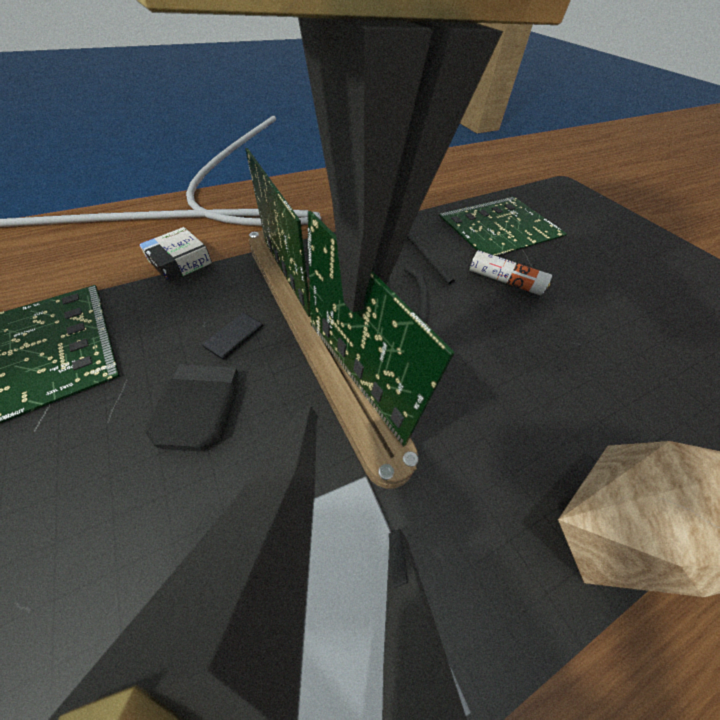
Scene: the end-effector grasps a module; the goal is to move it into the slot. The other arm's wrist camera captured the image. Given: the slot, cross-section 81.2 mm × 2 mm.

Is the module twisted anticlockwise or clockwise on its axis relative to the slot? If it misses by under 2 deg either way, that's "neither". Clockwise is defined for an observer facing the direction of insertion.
Anticlockwise
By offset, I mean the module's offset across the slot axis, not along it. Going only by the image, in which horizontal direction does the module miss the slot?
Rightward
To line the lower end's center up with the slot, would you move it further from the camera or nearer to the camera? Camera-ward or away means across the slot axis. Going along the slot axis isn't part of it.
Nearer
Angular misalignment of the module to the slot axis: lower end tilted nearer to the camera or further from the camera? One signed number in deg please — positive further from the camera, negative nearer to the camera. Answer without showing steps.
0
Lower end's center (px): (352, 378)
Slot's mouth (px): (350, 384)
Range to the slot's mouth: 16.1 cm
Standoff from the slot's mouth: 3.1 mm
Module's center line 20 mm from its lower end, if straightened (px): (353, 352)
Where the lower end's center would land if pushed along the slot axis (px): (352, 382)
